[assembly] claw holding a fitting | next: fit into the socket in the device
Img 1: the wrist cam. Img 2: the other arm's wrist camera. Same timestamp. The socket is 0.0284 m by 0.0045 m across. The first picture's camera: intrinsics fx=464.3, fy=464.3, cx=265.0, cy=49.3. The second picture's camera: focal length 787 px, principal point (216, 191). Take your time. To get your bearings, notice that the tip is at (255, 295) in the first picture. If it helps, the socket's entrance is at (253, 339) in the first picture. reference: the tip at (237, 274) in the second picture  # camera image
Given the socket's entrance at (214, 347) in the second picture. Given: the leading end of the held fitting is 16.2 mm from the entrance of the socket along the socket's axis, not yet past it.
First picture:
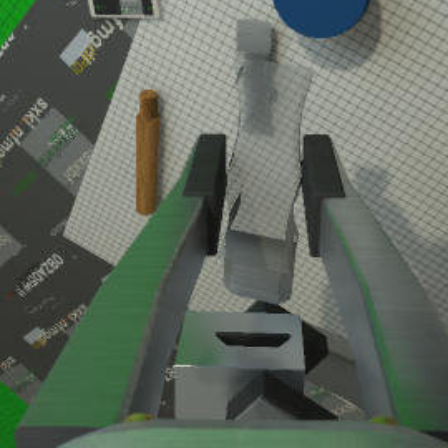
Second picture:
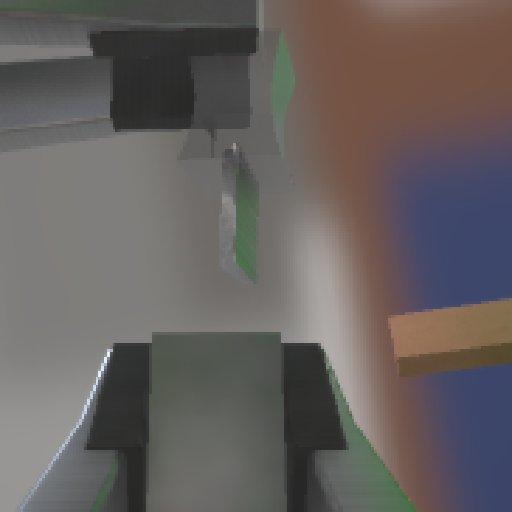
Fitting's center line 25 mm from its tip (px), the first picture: (259, 241)
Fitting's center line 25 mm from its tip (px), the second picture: (240, 170)
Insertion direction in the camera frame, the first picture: [-0.04, 0.96, 0.28]
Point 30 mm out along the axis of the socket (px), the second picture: (214, 216)
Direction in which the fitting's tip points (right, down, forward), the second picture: [-0.03, 0.95, -0.31]
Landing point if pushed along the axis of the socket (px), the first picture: (253, 328)

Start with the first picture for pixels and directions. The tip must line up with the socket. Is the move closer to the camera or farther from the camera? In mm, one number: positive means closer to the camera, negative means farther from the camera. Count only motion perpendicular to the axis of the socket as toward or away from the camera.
5.3
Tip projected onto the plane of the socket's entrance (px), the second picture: (238, 347)

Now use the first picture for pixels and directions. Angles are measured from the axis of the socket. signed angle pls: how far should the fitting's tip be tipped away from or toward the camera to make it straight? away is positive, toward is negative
+2°

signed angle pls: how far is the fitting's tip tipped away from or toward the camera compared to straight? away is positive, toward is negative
-2°

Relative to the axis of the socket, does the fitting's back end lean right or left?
Right

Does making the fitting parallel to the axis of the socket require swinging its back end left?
Yes
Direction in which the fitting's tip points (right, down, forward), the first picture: [-0.08, 0.97, 0.25]

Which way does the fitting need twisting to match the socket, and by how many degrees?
Counterclockwise, 12°

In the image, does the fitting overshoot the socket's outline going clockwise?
Yes.

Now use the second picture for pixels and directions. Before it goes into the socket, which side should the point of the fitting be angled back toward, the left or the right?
It should be angled back toward the right.

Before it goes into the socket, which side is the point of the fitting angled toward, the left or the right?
It's angled toward the left.
